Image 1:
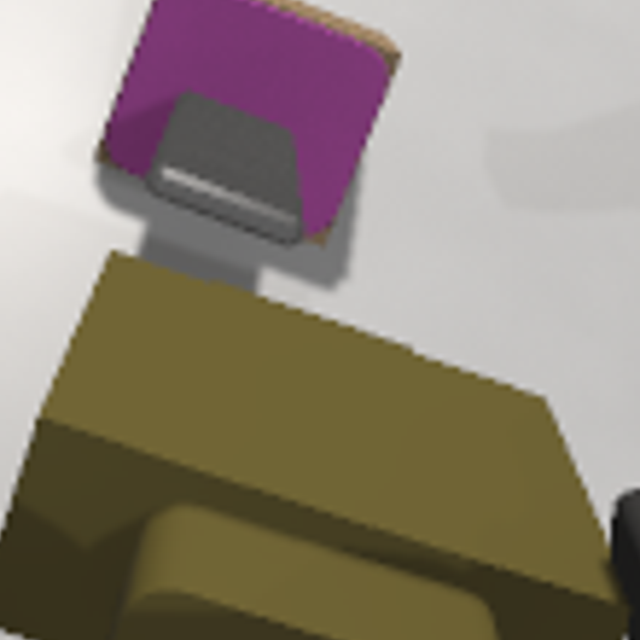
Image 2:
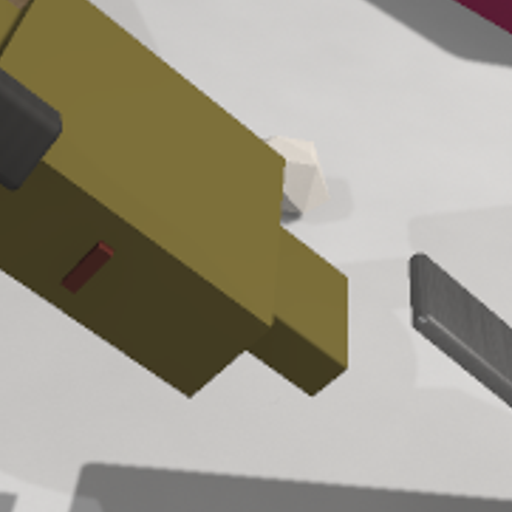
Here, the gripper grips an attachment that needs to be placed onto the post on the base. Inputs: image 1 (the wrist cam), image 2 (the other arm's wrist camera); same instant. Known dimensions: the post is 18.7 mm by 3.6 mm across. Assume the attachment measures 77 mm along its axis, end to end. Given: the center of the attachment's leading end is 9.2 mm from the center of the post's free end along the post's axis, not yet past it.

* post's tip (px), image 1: [225, 208]
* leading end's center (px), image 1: [301, 346]
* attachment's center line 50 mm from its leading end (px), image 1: [304, 540]
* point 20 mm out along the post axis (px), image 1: [220, 248]
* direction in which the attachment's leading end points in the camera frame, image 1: [0.00, -0.26, 0.97]
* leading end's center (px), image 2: [330, 335]
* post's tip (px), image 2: [414, 286]
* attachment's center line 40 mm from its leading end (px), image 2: [122, 179]
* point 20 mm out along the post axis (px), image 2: [325, 211]
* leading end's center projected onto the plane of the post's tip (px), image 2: [373, 368]
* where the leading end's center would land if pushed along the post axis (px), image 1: [299, 323]

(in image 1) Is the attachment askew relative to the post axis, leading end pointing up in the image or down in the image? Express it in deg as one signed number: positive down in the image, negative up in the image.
-1.3

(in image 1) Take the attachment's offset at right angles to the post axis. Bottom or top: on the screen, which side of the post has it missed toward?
bottom

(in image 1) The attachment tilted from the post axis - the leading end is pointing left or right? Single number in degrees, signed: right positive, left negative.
1.1

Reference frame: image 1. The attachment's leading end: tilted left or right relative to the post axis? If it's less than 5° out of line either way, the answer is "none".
none

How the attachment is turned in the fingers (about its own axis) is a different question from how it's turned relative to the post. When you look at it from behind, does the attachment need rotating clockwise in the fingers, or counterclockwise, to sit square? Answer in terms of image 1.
counterclockwise

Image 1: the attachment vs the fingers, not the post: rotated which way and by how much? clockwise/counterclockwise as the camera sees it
clockwise, 20.4°

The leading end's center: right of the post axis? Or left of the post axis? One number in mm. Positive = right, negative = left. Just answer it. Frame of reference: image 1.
8.2

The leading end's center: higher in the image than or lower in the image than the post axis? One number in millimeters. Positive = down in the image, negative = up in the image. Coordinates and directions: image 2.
14.1

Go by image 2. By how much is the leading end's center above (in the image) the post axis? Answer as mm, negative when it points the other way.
-14.1
